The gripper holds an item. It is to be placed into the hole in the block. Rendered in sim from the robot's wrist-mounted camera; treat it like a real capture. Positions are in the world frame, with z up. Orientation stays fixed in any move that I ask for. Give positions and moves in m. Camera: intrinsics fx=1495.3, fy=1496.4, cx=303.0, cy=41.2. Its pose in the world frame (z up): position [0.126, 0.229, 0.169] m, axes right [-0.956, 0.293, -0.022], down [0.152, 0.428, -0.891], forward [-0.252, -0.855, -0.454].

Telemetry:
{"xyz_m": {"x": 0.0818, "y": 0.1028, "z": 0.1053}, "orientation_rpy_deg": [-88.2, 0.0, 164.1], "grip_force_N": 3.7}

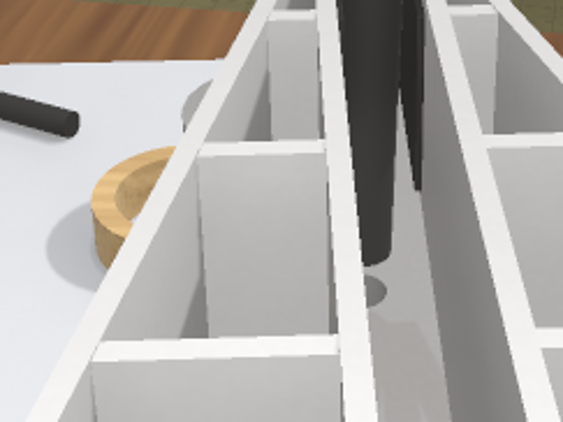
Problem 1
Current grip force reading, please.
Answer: 3.7 N
